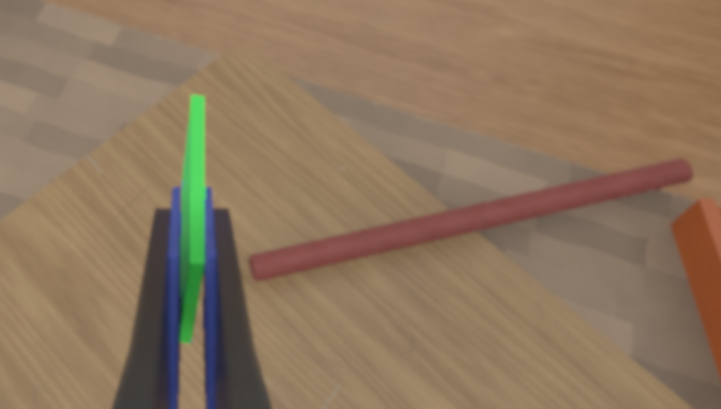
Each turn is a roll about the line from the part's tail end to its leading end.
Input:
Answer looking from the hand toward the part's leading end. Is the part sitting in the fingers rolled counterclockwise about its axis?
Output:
No

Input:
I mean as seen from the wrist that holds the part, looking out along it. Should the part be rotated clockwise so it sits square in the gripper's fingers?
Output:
No

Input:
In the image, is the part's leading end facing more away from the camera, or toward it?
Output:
Away

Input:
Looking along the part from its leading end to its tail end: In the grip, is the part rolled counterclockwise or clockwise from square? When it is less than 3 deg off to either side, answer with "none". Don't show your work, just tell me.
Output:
Counterclockwise
